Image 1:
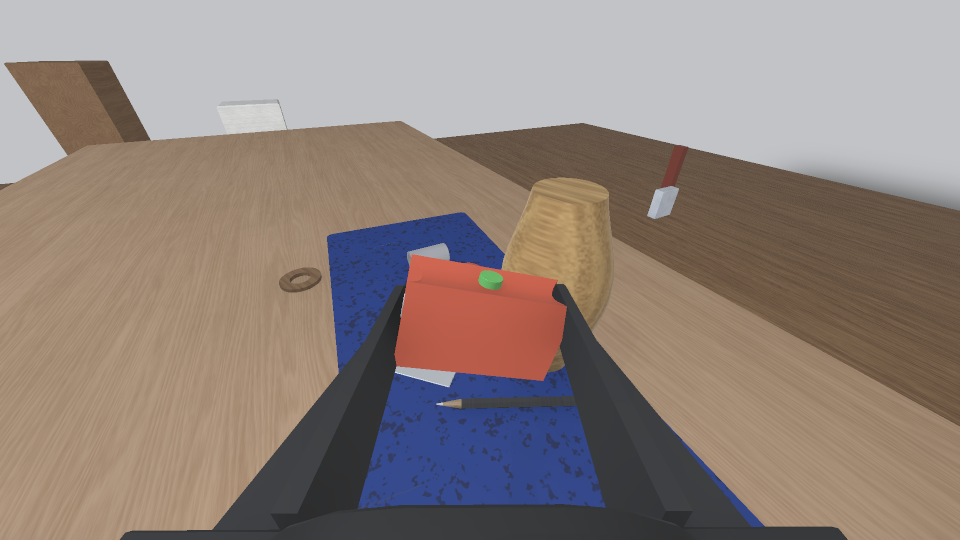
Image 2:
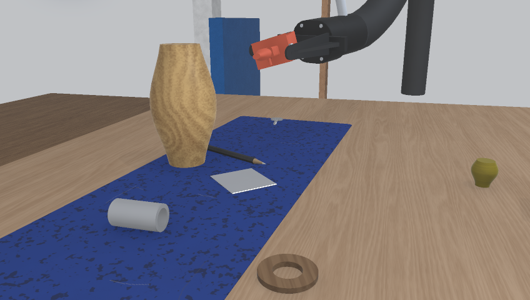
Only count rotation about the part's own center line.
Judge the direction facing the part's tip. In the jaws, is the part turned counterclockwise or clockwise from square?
counterclockwise
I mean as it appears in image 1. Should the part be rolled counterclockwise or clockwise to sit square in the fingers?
counterclockwise
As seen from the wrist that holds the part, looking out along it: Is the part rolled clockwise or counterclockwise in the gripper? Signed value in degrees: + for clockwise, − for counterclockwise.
15
